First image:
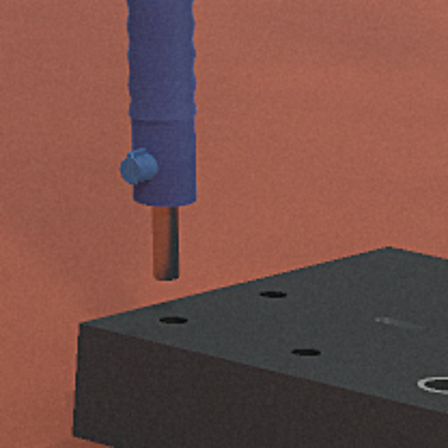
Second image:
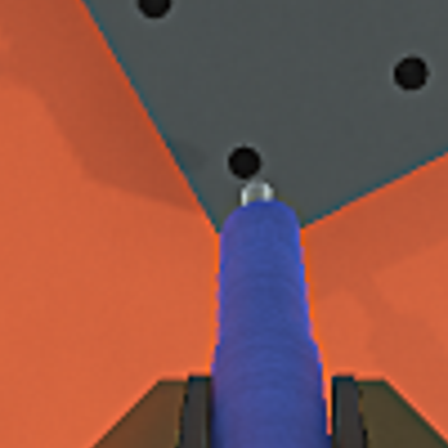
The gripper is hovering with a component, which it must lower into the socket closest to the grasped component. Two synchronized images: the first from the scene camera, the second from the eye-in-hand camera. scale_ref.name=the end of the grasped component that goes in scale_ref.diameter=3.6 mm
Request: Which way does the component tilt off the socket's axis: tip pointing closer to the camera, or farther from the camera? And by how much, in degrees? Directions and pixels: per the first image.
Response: Farther, 4 degrees
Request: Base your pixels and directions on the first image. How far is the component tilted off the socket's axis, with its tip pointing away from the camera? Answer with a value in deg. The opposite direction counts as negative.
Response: 4
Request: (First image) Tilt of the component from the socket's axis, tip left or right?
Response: Right
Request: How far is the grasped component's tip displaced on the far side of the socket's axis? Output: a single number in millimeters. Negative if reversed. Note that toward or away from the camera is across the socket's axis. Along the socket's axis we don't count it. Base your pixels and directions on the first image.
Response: -2.4
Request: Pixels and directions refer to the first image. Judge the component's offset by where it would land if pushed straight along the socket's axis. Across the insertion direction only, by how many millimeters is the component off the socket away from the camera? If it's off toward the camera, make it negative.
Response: -2.4 mm
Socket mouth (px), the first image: (173, 320)
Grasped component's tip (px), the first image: (166, 277)
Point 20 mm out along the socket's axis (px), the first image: (182, 179)
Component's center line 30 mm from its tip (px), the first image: (161, 66)
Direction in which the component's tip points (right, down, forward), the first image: [-0.02, 0.98, 0.20]
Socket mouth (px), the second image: (244, 163)
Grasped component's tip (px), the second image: (257, 194)
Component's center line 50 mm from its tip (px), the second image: (268, 408)
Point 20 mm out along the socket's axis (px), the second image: (240, 210)
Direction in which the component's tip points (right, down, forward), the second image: [0.00, -0.51, 0.86]
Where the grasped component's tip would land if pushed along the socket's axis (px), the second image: (258, 179)
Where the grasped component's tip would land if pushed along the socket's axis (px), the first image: (163, 323)
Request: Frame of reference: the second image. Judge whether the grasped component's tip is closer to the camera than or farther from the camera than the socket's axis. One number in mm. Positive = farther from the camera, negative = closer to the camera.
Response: 2.0
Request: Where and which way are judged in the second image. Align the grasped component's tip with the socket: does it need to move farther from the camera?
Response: No
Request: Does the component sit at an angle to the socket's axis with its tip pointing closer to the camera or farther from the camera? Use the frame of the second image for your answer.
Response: Closer
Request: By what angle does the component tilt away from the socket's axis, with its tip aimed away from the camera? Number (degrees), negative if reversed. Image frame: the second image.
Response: -6
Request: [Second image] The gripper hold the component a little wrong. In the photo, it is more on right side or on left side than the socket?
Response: Right side
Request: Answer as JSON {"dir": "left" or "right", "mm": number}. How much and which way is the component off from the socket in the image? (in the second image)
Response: {"dir": "right", "mm": 1.8}
